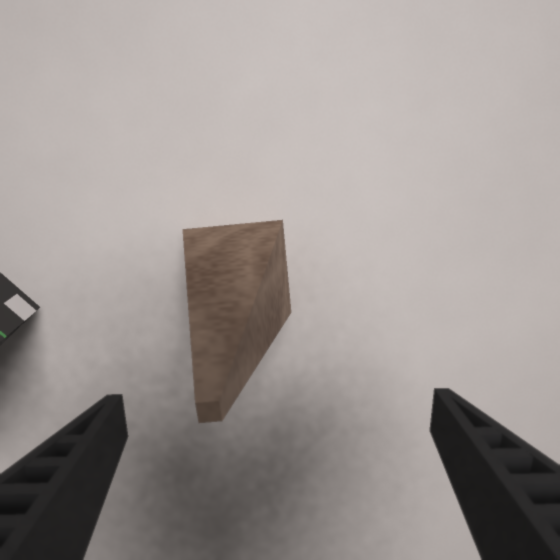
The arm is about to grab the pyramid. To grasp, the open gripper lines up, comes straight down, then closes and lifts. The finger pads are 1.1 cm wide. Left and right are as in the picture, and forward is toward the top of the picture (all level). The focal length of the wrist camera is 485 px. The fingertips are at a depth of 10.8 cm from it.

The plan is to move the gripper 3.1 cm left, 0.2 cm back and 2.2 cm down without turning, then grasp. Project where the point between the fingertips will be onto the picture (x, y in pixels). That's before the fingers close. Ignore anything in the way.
[162, 370]

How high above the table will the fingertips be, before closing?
7.2 cm

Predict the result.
It's held firmly, and lifts cleanly.

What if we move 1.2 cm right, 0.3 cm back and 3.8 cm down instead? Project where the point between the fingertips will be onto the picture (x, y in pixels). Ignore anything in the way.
[319, 344]

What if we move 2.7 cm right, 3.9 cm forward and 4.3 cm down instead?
[372, 201]

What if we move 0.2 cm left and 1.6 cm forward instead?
[269, 348]
